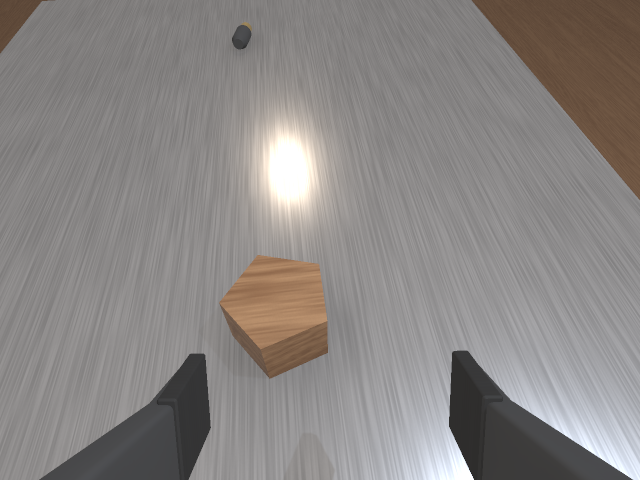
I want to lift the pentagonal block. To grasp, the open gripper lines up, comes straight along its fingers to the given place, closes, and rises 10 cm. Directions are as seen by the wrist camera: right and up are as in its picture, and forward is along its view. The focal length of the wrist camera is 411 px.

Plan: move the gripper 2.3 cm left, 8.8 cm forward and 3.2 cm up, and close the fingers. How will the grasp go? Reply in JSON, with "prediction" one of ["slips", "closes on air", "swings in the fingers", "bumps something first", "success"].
{"prediction": "slips"}

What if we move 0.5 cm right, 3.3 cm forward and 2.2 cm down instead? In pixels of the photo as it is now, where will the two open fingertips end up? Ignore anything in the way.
(243, 417) and (435, 416)

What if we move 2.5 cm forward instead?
(227, 366) and (428, 364)

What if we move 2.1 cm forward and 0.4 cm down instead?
(224, 380) and (431, 378)

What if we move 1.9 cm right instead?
(270, 391) and (512, 389)
